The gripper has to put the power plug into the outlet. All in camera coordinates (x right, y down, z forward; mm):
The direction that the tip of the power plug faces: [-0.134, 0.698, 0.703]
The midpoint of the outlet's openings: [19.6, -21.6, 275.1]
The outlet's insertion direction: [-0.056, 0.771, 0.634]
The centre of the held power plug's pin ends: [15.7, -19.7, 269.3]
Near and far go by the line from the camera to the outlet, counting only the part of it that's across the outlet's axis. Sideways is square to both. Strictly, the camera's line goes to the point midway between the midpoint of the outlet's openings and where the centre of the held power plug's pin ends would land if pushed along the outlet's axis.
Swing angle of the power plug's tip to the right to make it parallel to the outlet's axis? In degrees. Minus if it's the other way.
5

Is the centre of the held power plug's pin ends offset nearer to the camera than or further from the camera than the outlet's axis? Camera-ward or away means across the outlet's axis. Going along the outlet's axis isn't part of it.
nearer

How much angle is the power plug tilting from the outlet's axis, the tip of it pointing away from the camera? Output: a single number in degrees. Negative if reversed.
5

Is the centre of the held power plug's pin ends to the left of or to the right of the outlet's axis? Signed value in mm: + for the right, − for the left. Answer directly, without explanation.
-3
